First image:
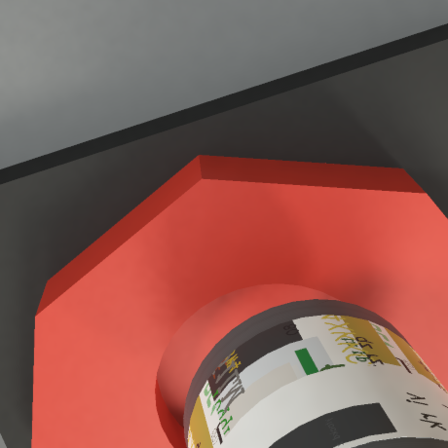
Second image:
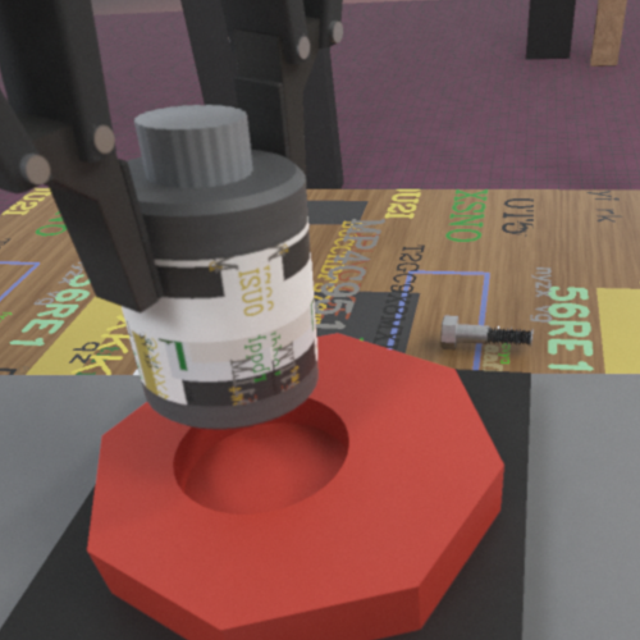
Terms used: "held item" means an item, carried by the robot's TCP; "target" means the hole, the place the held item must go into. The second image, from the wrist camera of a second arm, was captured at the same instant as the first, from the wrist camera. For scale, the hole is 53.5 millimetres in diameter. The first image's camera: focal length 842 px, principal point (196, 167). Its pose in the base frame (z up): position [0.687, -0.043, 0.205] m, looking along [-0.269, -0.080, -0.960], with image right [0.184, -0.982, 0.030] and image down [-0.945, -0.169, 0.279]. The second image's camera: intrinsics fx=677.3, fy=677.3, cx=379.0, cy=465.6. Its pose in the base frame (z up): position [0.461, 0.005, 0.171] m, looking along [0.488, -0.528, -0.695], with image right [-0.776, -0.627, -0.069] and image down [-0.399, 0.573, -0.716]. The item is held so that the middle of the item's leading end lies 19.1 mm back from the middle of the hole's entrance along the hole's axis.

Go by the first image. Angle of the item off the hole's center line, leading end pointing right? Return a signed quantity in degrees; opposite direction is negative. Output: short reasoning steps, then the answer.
Leading end at (302, 406)
10 mm back along its center line: (316, 435)
If it were straight, that would be at (310, 434)
The difference has a component of 5.6 px right
At about 5.22 px/mm, that's 5.6 / 5.22 = 1.1 mm
Its back end leans asin(1.1 / 10) = 6° that way, so its leading end points left
Answer: -6

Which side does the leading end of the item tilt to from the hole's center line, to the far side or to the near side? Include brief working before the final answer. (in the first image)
If it were straight, the item would be seen about 33° from end-on
It's seen about 36° from end-on
Its back end leans 36 - 33 = 3° to the far side, so its leading end points to the near side
Answer: Near side

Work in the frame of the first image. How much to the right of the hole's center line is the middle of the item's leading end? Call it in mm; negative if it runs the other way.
5.7

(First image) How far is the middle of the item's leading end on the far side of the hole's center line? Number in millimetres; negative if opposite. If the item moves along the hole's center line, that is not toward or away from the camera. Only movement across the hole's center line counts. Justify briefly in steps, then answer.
The first image: leading end at (302, 406), hole at (272, 391)
The second image: leading end at (233, 384), hole at (261, 448)
Let g be the gap along the axis, d the offset away from the first image's camera, and s the offset to the right in the first image
s ≈ 5.7 mm
In the first image it looks 3.9 mm out along the axis: 0.53 g + 0.85 d - 0.02 s = 3.9
In the second image it looks 20.0 mm out along the axis: 0.76 g - 0.34 d + 0.56 s = 20.0
Solving: g = 18.9 mm, d = -7.1 mm
Answer: -7.1
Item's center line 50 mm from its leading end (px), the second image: (206, 209)
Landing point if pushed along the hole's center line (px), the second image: (247, 433)
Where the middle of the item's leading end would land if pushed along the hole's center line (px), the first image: (290, 359)
